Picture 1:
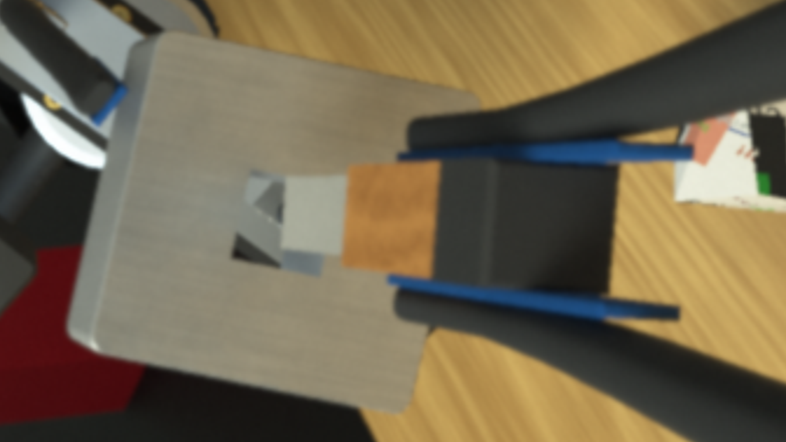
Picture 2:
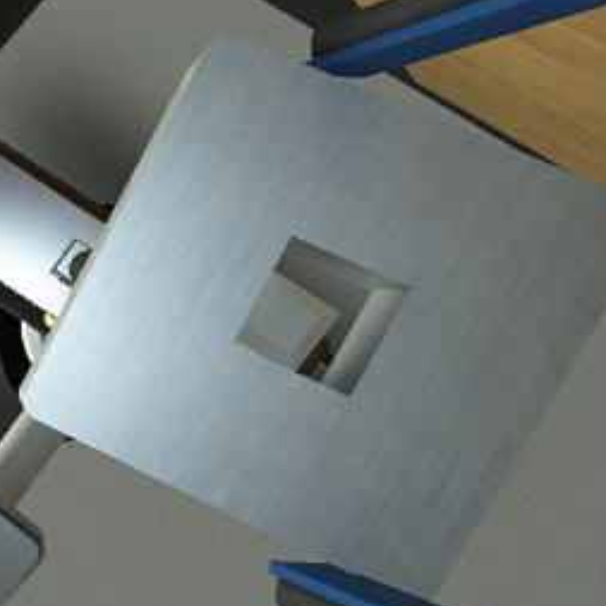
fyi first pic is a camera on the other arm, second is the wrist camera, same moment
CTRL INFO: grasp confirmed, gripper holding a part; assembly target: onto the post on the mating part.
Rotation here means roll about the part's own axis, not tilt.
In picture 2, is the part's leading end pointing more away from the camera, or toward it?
Away

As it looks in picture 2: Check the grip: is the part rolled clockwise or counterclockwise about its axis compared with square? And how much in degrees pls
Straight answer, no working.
Clockwise, 24 deg

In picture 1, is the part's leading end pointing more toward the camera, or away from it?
Toward
